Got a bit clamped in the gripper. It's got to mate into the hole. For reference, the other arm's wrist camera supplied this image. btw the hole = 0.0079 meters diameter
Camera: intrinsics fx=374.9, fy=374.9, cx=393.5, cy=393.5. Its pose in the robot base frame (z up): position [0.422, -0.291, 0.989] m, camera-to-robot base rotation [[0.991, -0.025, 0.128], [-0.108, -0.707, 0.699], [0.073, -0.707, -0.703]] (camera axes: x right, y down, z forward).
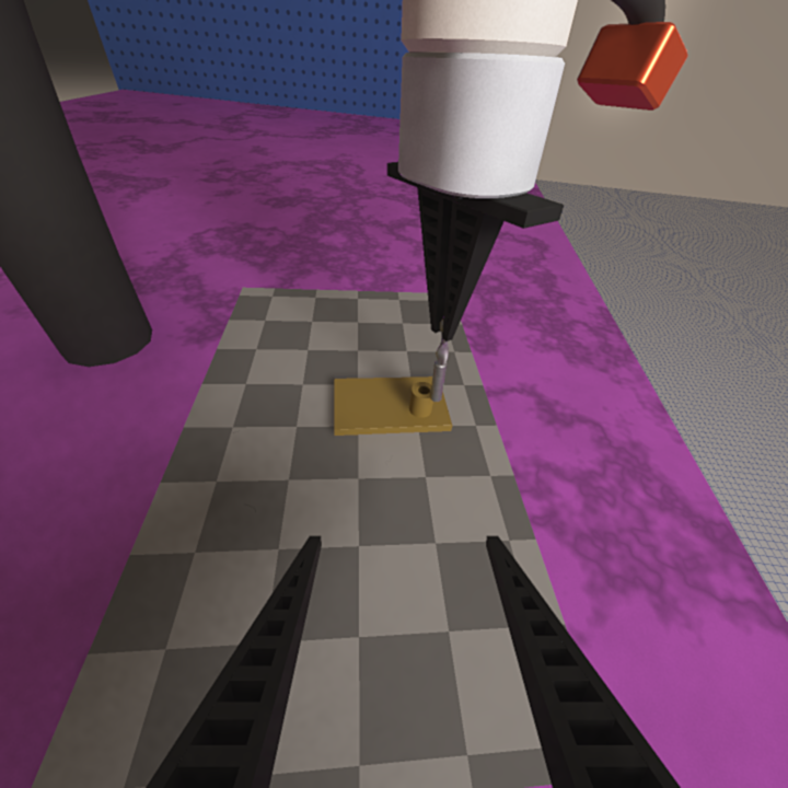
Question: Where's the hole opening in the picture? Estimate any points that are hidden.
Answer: x=423, y=390
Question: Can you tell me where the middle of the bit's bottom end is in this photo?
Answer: x=435, y=398
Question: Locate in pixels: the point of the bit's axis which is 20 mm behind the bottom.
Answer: x=439, y=374
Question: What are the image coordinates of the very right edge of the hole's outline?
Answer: x=429, y=391
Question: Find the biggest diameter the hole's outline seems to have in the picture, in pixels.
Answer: 12
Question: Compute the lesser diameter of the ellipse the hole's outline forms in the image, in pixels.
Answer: 8
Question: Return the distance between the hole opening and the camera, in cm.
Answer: 25.2 cm
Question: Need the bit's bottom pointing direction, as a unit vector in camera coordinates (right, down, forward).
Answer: [-0.03, 0.75, 0.66]
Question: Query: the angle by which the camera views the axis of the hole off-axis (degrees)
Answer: 47
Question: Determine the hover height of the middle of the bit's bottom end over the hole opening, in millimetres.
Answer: 0
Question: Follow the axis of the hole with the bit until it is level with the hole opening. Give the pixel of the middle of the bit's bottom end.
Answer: x=435, y=399
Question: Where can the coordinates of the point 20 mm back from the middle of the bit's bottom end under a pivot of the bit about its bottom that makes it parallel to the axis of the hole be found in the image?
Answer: x=440, y=376
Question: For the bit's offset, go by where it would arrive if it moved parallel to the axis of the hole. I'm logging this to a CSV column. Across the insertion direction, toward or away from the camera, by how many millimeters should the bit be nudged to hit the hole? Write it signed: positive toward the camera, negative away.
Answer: -6
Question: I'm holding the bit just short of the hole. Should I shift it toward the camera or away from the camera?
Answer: I should shift it away from the camera.
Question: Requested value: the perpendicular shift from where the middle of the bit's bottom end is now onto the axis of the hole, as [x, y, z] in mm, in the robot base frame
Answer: [-6.4, 8.8, 0.0]
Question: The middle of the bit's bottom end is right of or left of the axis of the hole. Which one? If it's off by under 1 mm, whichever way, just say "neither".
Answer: right
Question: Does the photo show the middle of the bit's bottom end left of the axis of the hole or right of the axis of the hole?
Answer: right
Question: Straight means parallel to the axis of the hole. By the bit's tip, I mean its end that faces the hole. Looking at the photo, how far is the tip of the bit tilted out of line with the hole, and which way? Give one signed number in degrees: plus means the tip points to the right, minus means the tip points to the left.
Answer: 3°
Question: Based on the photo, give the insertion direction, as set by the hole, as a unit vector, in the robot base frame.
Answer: [0.00, 0.00, -1.00]
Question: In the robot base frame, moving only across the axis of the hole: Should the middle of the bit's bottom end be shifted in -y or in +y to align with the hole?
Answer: +y
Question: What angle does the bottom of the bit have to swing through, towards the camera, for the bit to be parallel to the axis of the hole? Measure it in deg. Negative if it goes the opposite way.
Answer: -3
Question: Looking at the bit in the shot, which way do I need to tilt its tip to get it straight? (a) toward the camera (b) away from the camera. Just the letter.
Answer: b
